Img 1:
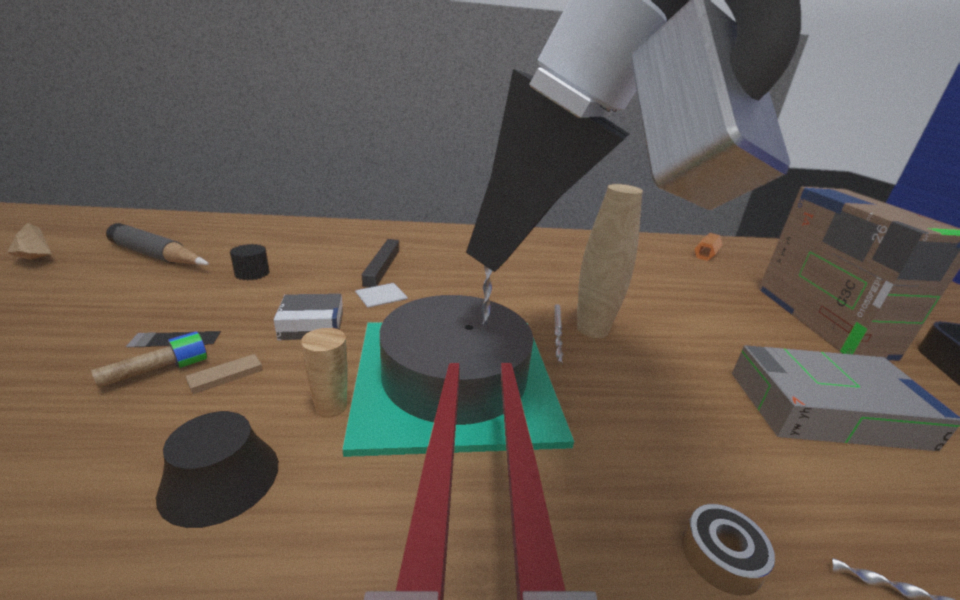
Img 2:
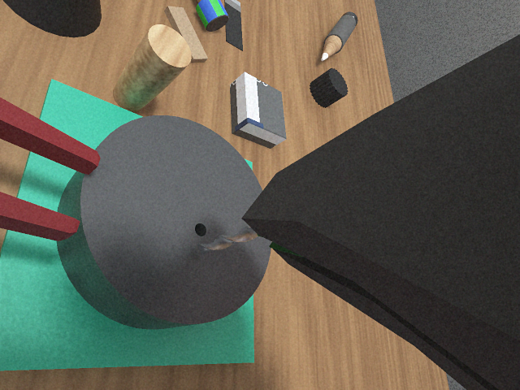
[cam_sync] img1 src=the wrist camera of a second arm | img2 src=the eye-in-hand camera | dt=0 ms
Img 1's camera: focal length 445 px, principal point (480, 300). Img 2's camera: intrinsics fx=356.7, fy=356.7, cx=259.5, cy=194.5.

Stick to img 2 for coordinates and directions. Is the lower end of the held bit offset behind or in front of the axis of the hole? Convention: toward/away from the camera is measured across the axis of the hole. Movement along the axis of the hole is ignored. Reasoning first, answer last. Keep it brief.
Img 2: leading end at (201, 249), hole at (200, 229)
Img 1: leading end at (484, 324), hole at (469, 327)
Let g be the gap along the axis, d the offset away from img 2's camera, and s the offset downward in img 2
s ≈ 6.8 mm
In img 2 it looks -2.7 mm out along the axis: 0.59 g + 0.8 d - 0.03 s = -2.7
In img 1 it looks 2.4 mm out along the axis: 0.85 g + 0.42 d + 0.33 s = 2.4
Solving: g = 2.7 mm, d = -5.1 mm
Answer: In front

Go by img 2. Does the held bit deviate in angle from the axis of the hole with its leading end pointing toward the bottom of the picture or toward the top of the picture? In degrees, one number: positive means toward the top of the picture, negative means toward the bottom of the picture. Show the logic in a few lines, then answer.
Leading end at (201, 249)
20 mm back along its center line: (238, 236)
If it were straight, that would be at (234, 235)
The difference has a component of 2.1 px toward the bottom of the picture
At about 3.03 px/mm, that's 2.1 / 3.03 = 0.7 mm
Its back end leans asin(0.7 / 20) = 2° that way, so its leading end points toward the top of the picture
Answer: 2

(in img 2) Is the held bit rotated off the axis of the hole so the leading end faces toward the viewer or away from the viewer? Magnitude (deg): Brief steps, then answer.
If it were straight, the held bit would be seen about 35° from end-on
It's seen about 40° from end-on
Its back end leans 40 - 35 = 5° away from the viewer, so its leading end points toward the viewer
Answer: Toward, 5 deg
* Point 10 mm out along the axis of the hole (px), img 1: (470, 311)
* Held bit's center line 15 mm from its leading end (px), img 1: (486, 298)
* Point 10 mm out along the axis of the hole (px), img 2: (215, 222)
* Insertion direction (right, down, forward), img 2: [-0.66, 0.32, 0.68]
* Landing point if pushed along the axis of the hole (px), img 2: (197, 250)
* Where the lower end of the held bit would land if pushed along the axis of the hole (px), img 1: (484, 328)

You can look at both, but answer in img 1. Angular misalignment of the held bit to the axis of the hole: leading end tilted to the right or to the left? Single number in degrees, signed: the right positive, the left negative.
1

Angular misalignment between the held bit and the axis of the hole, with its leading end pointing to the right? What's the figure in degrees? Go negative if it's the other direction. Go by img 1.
1
